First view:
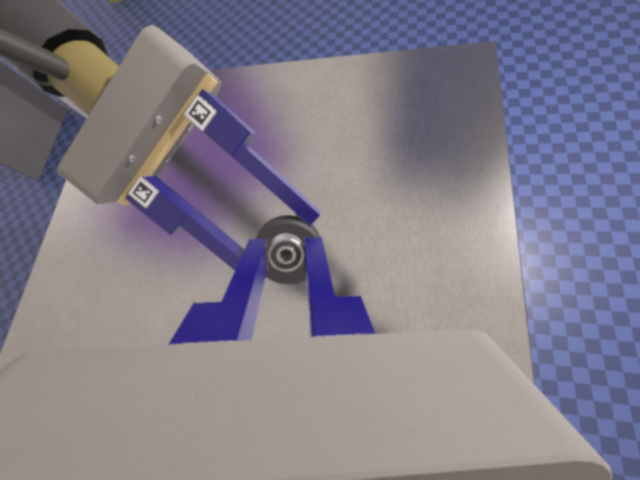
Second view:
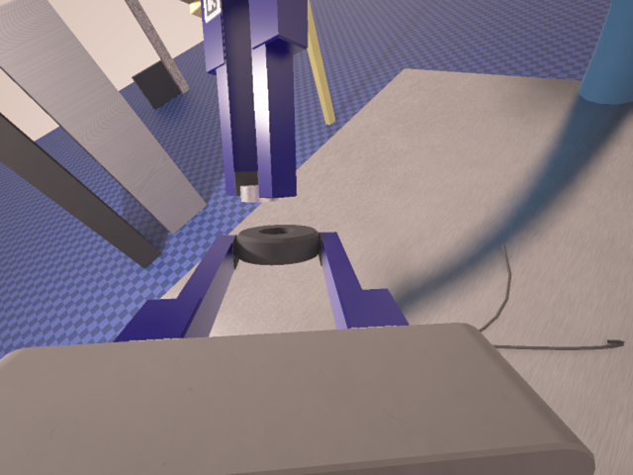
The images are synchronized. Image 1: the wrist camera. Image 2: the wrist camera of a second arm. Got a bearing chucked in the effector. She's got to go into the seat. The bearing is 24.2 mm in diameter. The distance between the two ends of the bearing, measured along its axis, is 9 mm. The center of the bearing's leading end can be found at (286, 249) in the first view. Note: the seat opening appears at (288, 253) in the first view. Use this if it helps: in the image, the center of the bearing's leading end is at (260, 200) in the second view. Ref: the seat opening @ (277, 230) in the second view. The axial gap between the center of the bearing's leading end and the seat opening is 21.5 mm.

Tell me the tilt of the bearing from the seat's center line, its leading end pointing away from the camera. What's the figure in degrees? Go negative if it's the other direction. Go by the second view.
0

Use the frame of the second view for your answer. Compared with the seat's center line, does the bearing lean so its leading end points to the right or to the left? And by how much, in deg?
0°

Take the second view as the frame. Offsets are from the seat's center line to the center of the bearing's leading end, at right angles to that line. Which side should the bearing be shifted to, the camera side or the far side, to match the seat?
The far side, 7.8 mm.

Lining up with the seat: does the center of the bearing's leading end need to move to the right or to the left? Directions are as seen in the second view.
right

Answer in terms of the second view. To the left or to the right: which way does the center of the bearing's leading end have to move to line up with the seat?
right
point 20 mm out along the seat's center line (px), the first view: (287, 265)
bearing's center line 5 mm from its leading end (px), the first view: (286, 252)
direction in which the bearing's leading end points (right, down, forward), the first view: [-0.07, -0.35, 0.93]
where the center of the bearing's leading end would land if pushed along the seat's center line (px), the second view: (262, 233)
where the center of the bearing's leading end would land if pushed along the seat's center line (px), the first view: (287, 239)

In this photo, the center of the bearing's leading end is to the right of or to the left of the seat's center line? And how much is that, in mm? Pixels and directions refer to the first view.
left, 1.8 mm

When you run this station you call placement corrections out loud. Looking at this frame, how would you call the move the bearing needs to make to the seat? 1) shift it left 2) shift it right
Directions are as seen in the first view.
2
